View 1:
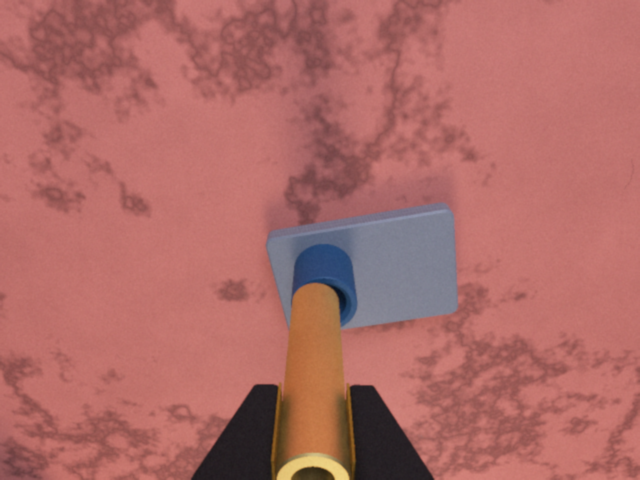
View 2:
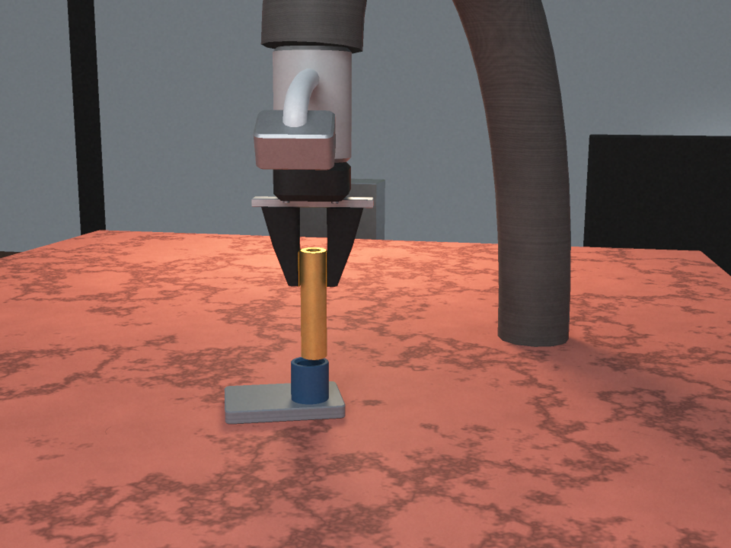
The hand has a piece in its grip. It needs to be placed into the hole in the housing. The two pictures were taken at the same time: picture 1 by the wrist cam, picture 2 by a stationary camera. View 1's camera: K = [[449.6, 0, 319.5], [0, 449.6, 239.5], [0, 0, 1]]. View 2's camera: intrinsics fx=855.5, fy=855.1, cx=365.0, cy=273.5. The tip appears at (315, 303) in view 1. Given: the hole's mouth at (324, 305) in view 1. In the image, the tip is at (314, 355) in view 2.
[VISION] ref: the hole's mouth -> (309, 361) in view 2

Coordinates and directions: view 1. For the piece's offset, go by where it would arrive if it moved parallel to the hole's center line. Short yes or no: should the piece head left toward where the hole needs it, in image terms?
No
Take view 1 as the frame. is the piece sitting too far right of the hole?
no
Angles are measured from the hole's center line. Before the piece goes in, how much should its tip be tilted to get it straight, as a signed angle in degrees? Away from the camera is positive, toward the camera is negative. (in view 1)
-2.9°
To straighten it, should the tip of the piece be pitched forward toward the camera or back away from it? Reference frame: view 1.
The tip should be pitched forward toward the camera.
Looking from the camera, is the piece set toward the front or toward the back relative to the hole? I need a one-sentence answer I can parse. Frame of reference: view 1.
It is set toward the front.
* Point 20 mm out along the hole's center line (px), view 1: (324, 335)
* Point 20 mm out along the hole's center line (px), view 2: (309, 335)
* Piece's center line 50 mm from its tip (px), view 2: (313, 291)
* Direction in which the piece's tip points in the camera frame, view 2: [-0.01, 0.97, 0.24]
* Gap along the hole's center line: 6.4 mm
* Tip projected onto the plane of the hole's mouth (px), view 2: (314, 363)
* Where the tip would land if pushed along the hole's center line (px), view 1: (315, 294)
